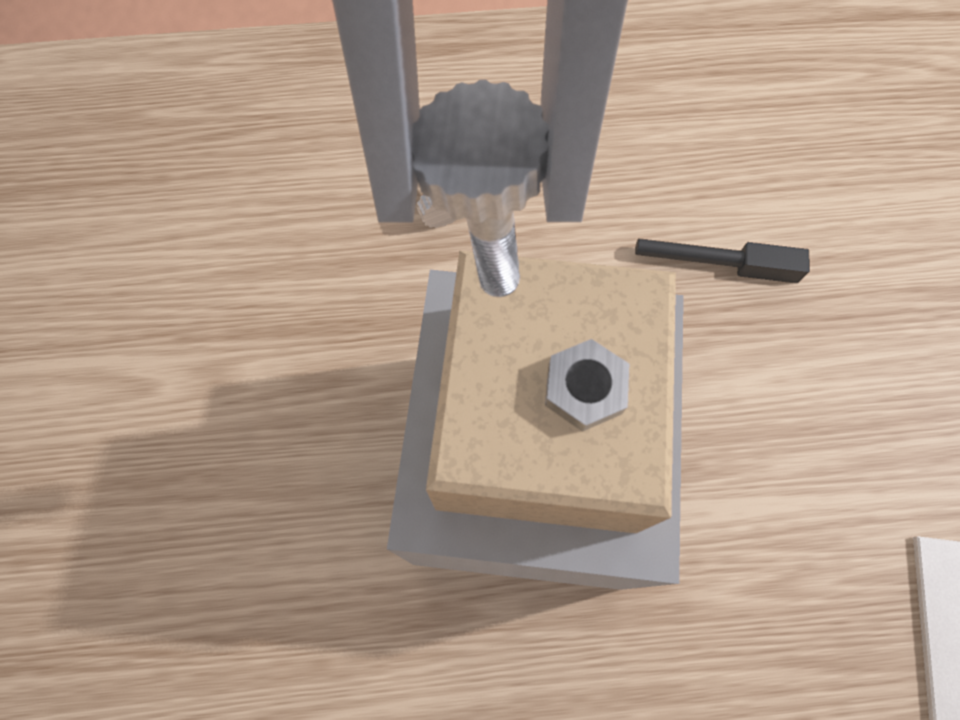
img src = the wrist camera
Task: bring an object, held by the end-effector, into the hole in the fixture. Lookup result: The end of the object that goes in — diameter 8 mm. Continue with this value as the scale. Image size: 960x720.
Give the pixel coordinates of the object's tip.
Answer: (499, 279)

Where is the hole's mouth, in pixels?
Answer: (588, 381)

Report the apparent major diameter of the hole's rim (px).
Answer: 48 px

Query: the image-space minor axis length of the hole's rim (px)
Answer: 44 px

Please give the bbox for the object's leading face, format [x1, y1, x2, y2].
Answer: [480, 262, 519, 297]

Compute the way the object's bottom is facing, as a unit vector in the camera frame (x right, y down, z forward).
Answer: [0.09, 0.33, 0.94]

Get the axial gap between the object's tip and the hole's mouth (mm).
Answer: 7.6 mm

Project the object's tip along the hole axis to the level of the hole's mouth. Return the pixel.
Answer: (498, 296)

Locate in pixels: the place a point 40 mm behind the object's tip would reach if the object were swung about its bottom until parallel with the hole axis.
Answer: (507, 151)

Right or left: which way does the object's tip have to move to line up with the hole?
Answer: right

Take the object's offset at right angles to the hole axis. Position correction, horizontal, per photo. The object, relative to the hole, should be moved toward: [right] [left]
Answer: Right

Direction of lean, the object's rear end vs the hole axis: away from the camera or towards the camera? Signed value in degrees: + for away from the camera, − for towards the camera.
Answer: -1

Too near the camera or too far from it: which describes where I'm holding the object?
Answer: Too far from it.

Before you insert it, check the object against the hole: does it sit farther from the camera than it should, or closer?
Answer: Farther
